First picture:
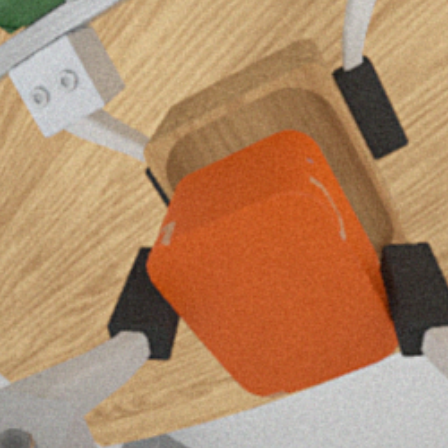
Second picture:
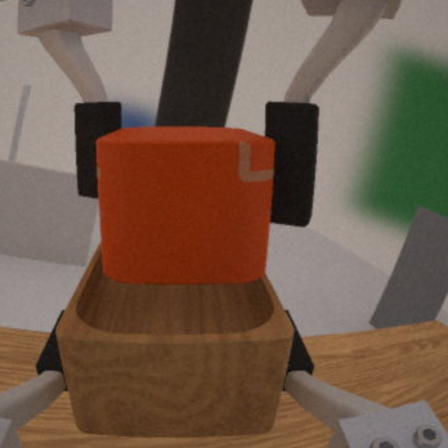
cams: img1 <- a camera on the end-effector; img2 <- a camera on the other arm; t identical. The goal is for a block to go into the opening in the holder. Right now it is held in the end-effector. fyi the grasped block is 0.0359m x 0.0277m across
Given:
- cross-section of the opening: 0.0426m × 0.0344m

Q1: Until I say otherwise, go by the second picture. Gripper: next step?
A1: It's lined up and straight, so slide it straight in.
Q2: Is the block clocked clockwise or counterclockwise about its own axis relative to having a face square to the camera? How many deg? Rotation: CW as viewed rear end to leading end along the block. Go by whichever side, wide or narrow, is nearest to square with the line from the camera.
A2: 1° counterclockwise
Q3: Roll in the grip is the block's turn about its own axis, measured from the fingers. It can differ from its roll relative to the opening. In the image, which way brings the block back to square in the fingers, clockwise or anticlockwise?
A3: clockwise
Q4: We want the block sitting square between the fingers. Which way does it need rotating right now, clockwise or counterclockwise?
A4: It needs rotating clockwise, by 27°.
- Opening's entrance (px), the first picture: (283, 207)
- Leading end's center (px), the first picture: (279, 233)
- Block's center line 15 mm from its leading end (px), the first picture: (279, 283)
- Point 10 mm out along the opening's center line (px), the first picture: (283, 235)
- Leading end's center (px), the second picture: (183, 243)
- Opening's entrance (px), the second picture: (174, 273)
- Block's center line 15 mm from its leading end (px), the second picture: (183, 169)
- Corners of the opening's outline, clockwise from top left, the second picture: (108, 236), (241, 236), (286, 330), (63, 330)
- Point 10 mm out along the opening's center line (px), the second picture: (174, 226)
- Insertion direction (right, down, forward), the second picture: [0.00, 0.97, 0.25]
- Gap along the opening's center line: 5.8 mm
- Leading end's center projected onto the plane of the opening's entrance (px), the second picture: (182, 269)
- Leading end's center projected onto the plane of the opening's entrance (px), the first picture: (279, 217)
